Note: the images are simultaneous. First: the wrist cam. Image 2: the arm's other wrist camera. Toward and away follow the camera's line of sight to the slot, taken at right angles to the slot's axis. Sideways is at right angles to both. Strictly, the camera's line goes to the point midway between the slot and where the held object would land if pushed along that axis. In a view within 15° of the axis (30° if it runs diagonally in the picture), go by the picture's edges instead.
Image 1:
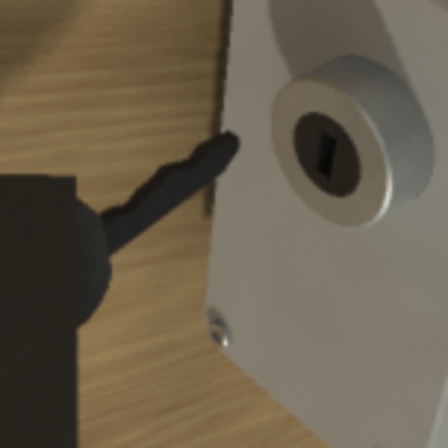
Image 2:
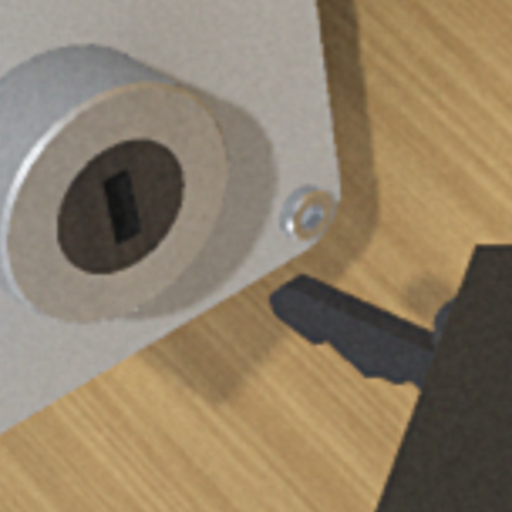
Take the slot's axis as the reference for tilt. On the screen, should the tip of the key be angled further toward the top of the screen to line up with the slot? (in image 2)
Yes

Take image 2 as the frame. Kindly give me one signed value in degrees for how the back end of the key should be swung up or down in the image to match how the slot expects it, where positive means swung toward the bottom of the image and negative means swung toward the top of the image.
+5°

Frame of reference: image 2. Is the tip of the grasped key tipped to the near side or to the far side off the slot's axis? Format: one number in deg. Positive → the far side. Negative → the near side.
10

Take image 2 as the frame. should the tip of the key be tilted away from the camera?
no

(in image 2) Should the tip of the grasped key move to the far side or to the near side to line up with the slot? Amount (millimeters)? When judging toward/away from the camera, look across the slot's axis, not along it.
Near side, 8 mm
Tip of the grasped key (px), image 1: [234, 138]
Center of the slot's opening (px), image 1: [326, 154]
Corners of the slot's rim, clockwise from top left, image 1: [322, 130], [336, 139], [330, 179], [316, 169]
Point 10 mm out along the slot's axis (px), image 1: [272, 184]
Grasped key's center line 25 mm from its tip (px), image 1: [84, 248]
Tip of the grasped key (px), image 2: [280, 299]
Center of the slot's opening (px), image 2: [122, 207]
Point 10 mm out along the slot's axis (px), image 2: [199, 257]
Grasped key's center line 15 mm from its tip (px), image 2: [396, 354]
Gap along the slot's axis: 13 mm
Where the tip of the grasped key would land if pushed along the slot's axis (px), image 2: [181, 235]
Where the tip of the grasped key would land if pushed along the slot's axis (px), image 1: [305, 101]

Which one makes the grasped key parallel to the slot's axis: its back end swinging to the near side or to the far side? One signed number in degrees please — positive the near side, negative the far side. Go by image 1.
8

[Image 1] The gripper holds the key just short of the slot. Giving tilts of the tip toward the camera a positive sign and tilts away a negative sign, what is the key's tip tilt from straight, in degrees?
+8°
